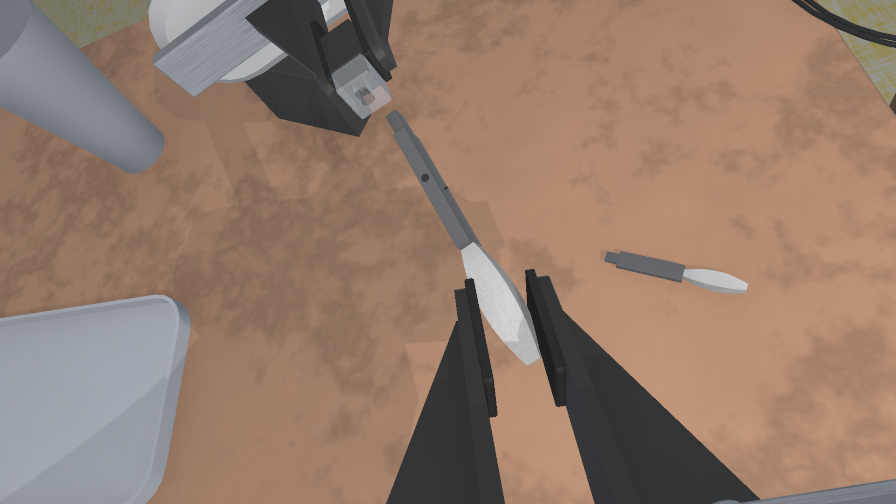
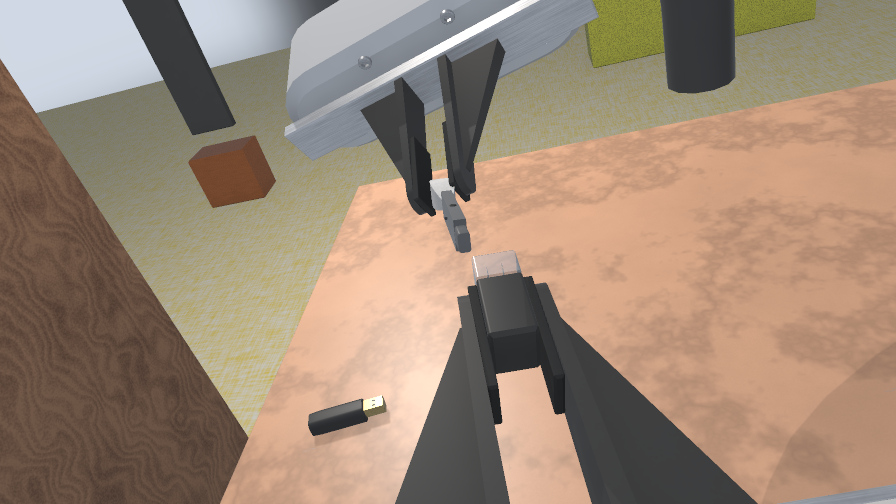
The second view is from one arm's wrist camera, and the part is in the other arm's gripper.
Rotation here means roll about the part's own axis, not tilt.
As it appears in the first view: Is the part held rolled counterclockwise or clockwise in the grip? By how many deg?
counterclockwise, 22 degrees

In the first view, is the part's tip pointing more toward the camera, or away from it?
away

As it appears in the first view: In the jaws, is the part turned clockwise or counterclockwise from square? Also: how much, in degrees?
counterclockwise, 22 degrees

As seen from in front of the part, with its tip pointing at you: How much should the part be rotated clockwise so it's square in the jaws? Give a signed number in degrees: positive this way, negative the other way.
-22
